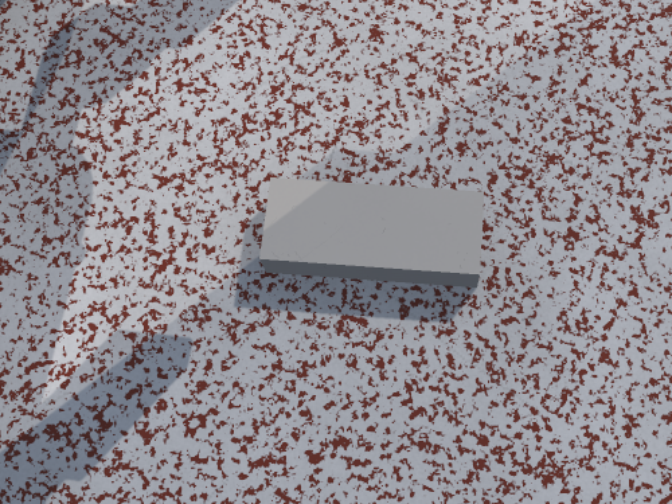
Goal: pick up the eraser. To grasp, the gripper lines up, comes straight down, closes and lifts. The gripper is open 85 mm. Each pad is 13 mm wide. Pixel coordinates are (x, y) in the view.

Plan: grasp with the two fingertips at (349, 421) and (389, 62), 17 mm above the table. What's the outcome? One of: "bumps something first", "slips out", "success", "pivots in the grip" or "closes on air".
closes on air
